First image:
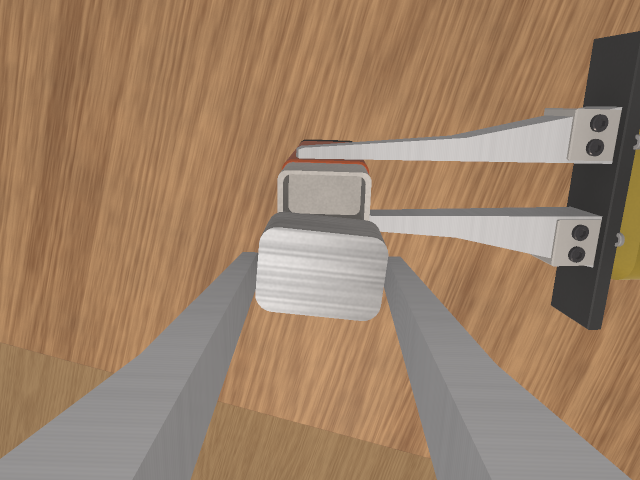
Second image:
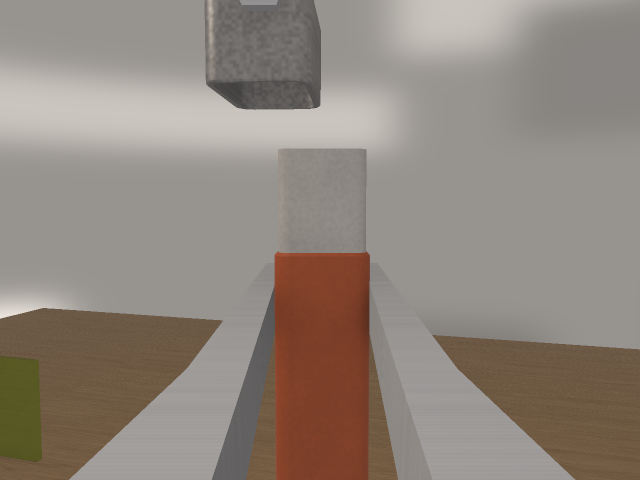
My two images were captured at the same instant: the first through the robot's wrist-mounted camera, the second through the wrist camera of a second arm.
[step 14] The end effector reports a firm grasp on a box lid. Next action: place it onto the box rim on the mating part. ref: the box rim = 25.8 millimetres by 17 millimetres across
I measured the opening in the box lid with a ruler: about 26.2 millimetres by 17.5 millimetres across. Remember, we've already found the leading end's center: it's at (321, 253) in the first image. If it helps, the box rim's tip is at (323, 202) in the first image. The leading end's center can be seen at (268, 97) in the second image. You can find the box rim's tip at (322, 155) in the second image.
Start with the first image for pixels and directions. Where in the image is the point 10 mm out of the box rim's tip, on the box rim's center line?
(323, 209)
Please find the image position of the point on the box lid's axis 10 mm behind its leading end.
(321, 265)
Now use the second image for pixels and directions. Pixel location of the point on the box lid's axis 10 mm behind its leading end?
(268, 48)
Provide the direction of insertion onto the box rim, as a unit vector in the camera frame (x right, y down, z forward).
[0.00, 1.00, 0.07]
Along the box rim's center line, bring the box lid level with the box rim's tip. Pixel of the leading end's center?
(269, 155)
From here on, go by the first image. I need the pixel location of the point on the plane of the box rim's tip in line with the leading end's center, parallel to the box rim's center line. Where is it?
(322, 241)
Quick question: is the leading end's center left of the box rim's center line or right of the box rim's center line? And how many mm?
0.4 mm left
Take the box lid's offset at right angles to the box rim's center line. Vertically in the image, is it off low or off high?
Low
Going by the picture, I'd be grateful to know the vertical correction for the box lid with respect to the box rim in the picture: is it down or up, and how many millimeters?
Up, 11.2 mm
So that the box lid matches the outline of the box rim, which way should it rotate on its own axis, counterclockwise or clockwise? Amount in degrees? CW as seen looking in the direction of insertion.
4° counterclockwise
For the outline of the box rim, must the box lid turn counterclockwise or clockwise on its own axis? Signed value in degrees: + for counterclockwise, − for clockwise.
4
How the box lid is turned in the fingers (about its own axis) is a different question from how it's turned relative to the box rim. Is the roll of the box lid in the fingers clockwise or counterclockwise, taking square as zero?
clockwise
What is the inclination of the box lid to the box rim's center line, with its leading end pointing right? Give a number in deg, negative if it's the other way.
-1
